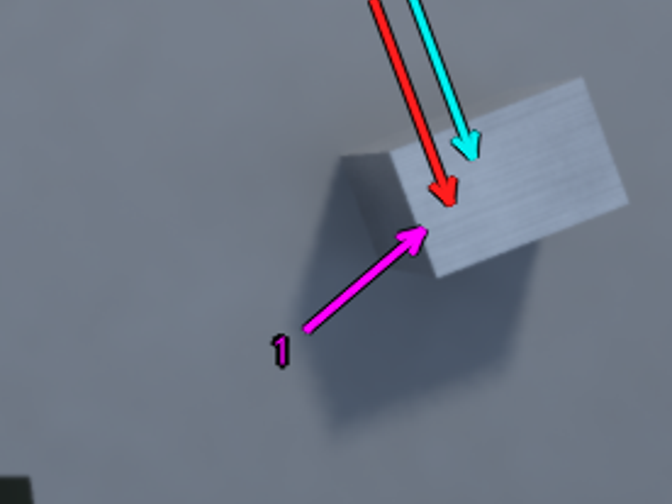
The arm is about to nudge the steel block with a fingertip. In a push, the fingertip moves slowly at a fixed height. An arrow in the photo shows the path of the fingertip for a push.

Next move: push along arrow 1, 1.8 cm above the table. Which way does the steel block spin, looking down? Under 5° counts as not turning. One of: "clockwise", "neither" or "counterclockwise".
neither
